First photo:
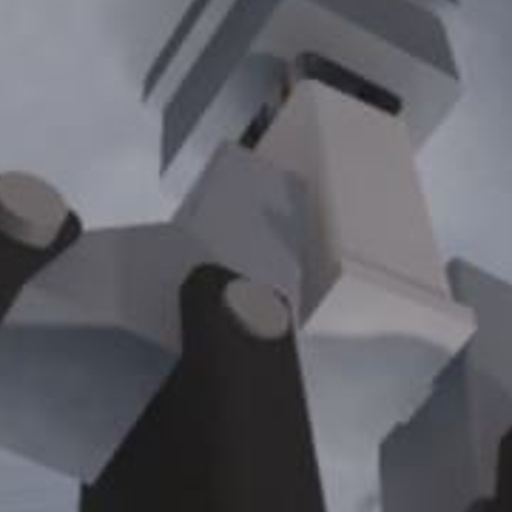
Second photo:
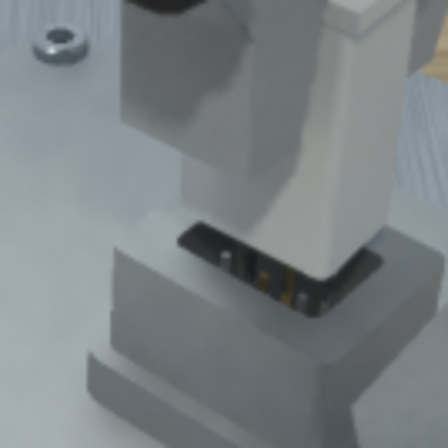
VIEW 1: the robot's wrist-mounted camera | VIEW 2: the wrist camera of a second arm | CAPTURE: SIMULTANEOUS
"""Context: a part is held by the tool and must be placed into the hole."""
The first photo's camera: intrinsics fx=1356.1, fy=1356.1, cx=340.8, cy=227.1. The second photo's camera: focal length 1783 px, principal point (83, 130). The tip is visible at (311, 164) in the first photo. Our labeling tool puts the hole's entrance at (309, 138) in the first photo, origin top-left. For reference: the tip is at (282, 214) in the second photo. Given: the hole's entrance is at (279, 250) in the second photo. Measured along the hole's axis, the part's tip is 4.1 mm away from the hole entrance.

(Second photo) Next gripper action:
It's lined up and straight, so guide it straight in.

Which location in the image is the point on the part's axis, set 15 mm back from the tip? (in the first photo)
(329, 271)

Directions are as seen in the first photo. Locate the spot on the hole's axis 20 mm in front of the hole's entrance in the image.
(325, 275)

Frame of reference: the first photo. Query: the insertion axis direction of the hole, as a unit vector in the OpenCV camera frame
[-0.08, -0.60, 0.80]

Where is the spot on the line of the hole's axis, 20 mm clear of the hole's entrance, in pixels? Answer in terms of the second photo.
(300, 63)

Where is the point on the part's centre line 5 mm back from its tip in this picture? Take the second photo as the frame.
(286, 170)

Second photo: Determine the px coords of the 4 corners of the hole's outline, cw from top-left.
(170, 241), (245, 185), (388, 259), (316, 322)

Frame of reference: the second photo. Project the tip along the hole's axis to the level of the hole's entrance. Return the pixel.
(278, 250)

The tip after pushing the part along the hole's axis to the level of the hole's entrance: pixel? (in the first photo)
(308, 139)

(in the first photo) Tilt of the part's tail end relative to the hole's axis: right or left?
right

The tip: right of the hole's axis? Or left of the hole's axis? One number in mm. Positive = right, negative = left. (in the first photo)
-0.1
